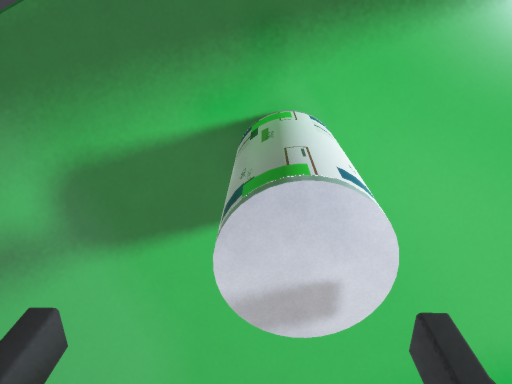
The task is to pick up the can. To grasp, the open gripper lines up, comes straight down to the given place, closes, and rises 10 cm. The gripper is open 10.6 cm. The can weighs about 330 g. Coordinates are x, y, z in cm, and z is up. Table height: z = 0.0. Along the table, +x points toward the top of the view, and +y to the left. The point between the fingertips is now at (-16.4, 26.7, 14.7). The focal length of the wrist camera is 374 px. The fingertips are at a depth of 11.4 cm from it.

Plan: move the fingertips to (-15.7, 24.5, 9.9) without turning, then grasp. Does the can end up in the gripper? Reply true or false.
true

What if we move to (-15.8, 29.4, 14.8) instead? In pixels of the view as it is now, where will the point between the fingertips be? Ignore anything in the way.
(146, 317)

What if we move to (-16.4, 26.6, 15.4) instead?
(239, 351)

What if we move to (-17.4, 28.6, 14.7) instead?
(179, 355)

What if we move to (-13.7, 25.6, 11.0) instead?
(271, 201)

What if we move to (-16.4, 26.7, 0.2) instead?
(251, 170)

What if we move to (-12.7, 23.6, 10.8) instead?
(328, 173)

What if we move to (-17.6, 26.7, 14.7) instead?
(237, 359)
